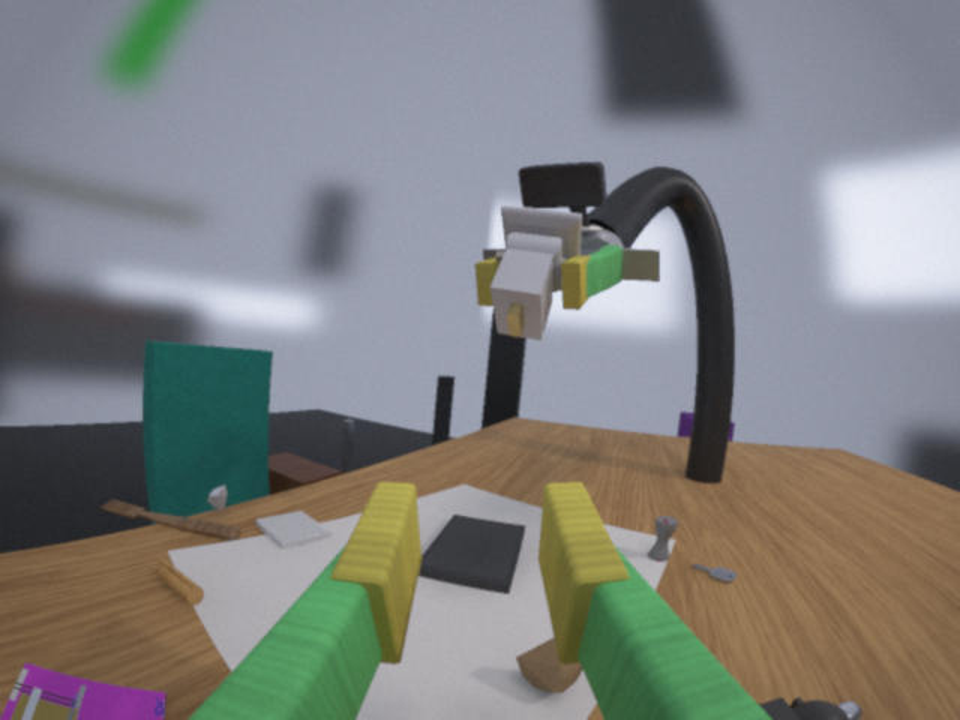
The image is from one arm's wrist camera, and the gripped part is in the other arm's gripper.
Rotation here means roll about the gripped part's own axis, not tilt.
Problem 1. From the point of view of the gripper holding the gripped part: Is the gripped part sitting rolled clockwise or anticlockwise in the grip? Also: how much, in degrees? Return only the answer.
10.3° anticlockwise
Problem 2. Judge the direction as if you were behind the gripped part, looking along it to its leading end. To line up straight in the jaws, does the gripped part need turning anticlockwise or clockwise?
Clockwise
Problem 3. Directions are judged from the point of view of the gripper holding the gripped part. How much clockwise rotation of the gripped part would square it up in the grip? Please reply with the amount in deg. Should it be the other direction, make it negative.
10.3
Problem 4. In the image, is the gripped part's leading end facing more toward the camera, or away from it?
Toward
